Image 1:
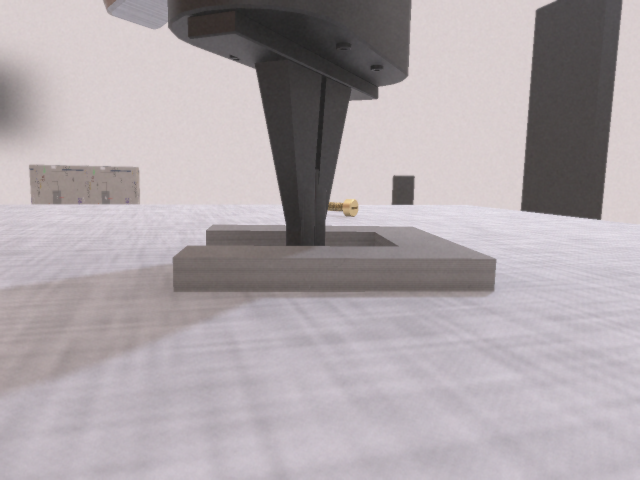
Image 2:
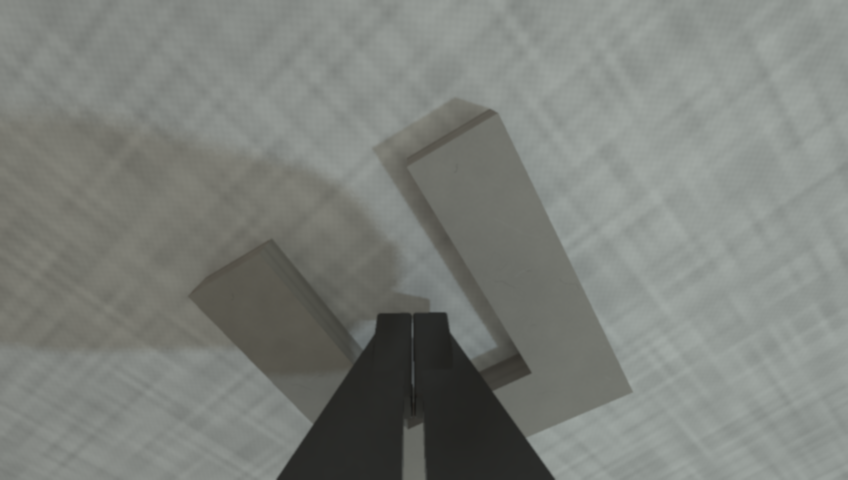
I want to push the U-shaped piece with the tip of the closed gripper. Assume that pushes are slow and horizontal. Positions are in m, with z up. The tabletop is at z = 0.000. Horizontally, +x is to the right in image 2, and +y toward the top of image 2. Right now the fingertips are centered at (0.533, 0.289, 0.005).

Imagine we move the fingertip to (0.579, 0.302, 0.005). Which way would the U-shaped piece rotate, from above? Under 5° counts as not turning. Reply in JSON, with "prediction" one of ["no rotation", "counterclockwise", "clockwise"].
{"prediction": "clockwise"}

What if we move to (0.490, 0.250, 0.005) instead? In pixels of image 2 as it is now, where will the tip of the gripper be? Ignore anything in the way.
(287, 421)

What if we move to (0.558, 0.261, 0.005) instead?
(491, 390)
